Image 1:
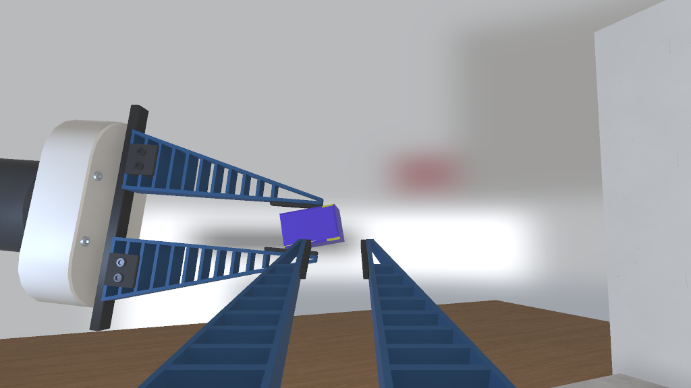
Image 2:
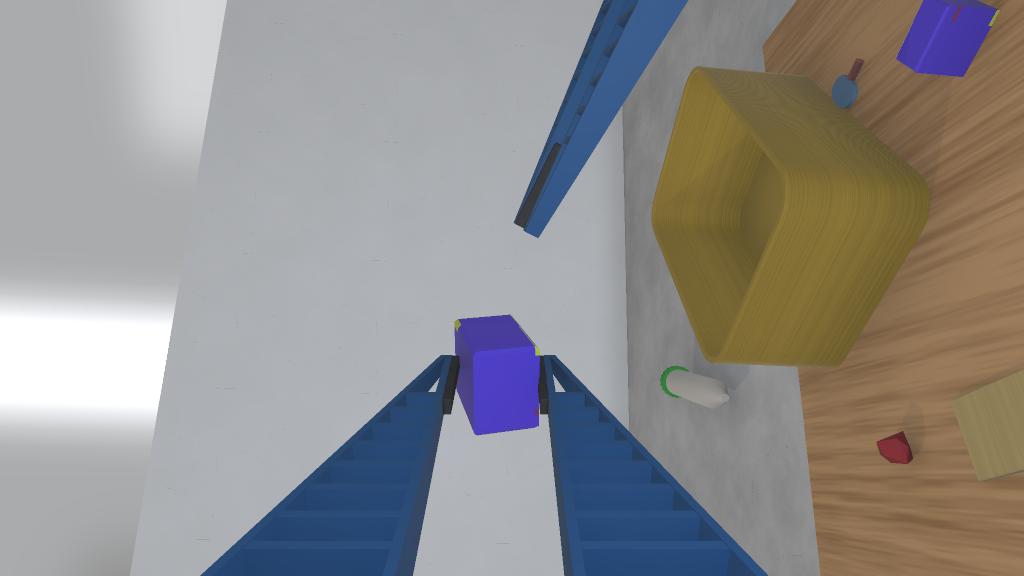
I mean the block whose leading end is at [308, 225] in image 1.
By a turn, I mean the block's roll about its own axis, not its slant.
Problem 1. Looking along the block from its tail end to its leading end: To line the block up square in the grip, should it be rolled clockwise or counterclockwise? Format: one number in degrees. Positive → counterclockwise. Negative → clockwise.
14.7
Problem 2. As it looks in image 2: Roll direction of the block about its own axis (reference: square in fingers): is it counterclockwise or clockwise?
counterclockwise
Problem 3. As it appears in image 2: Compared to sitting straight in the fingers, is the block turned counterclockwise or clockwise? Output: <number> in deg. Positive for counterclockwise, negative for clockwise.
14.7
